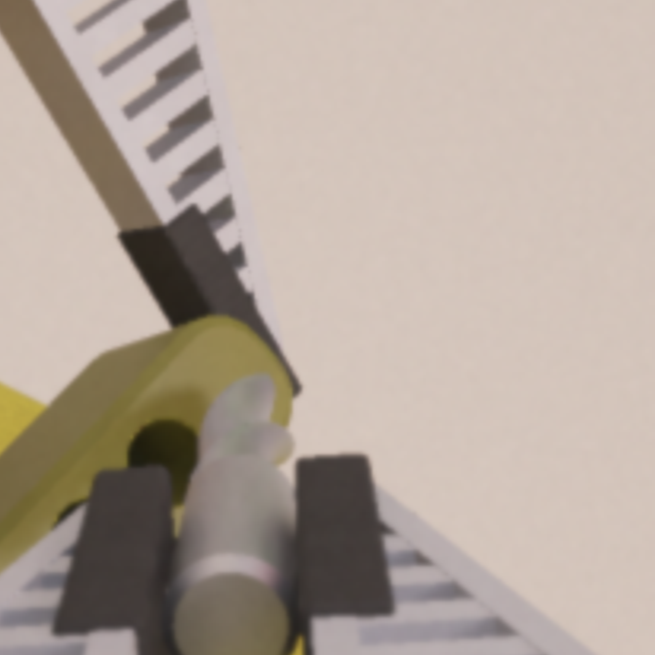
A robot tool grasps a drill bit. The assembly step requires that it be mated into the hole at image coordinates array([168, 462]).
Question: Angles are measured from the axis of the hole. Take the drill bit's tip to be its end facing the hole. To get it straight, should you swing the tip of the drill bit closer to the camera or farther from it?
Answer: closer
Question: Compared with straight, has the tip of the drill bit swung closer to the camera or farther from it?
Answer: farther
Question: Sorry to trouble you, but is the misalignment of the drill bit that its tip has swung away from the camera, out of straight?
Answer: Yes
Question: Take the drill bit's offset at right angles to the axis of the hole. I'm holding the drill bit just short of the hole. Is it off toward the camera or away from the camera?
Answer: It's off away from the camera.
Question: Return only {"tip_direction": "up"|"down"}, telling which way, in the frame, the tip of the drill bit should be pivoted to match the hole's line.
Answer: {"tip_direction": "down"}
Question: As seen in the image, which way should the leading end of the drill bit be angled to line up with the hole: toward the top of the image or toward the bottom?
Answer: bottom
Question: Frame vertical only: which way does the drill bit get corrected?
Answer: Toward the bottom
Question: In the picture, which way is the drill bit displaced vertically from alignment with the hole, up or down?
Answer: Up
